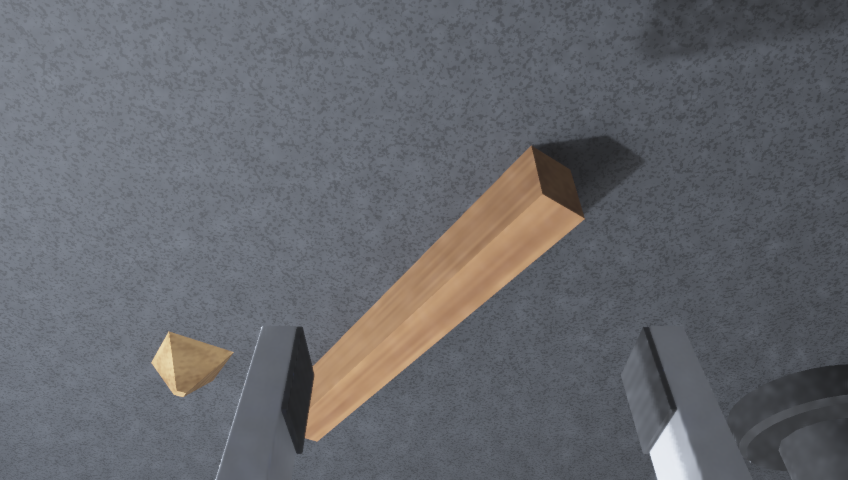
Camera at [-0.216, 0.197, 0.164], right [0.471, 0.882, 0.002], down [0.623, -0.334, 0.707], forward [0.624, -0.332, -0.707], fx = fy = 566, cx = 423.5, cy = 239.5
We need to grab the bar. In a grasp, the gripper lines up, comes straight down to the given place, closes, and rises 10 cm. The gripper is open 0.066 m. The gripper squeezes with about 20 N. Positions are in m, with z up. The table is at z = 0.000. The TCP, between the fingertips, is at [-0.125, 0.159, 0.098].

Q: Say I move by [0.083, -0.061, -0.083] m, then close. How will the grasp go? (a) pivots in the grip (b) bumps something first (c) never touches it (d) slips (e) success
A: e

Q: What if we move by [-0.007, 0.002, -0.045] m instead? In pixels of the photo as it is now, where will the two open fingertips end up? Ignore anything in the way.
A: [326, 183] and [587, 184]
